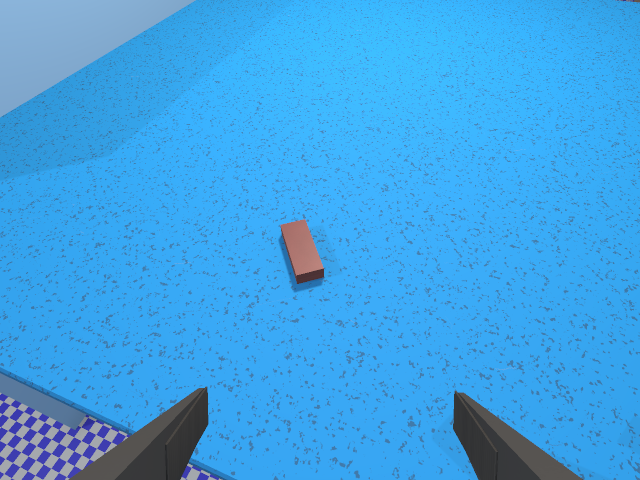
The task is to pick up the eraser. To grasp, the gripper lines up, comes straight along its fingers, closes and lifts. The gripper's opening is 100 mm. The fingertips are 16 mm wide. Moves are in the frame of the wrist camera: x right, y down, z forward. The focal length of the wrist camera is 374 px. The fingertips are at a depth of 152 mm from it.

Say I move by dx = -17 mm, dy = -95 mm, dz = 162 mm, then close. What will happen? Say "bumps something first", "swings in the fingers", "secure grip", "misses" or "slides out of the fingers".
misses

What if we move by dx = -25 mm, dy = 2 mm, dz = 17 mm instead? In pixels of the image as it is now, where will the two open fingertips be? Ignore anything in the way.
(164, 394) and (385, 398)

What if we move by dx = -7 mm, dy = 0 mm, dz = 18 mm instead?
(203, 388) and (423, 392)

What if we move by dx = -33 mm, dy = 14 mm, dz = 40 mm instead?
(167, 397) and (360, 401)

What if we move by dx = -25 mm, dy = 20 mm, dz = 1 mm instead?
(147, 451) and (389, 456)

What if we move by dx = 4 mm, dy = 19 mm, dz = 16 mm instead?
(226, 433) and (449, 437)

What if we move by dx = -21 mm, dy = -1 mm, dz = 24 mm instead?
(179, 381) and (390, 384)

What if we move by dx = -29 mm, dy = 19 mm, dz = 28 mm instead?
(166, 419) and (373, 423)
